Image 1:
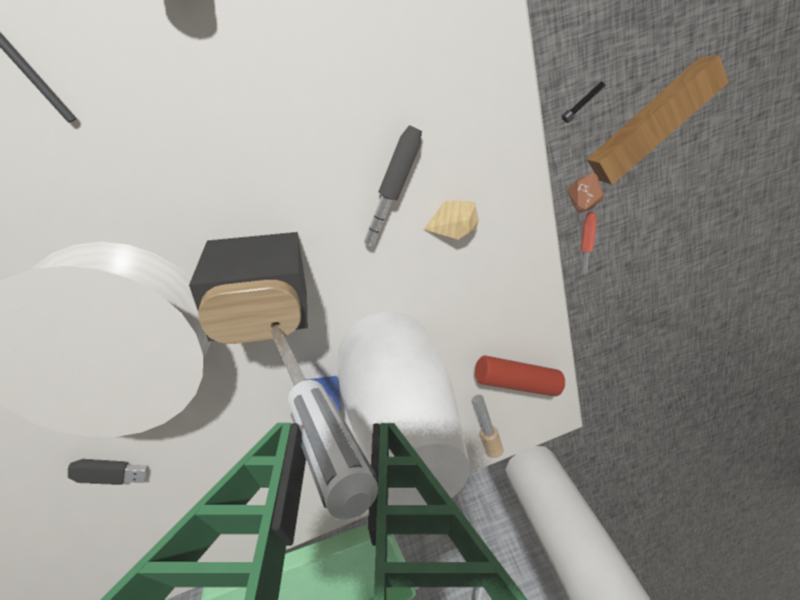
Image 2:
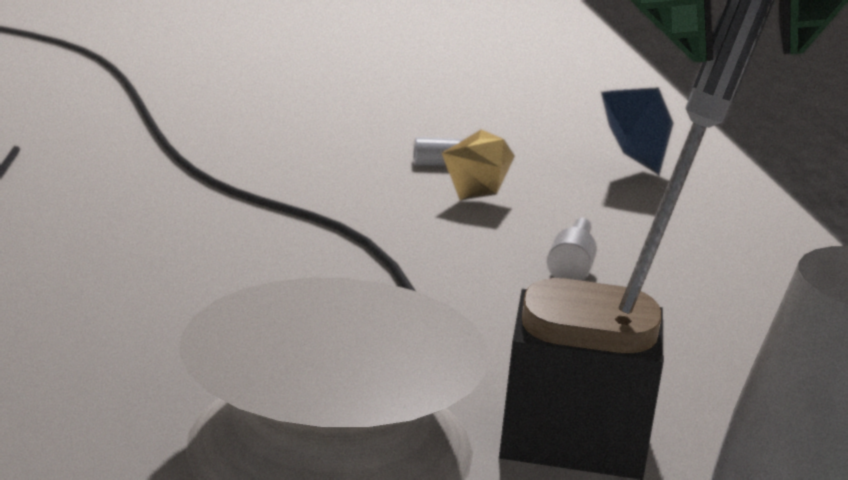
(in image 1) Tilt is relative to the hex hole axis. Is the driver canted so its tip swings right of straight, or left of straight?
Left
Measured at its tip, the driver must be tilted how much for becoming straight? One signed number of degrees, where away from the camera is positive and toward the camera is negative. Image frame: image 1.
-18°
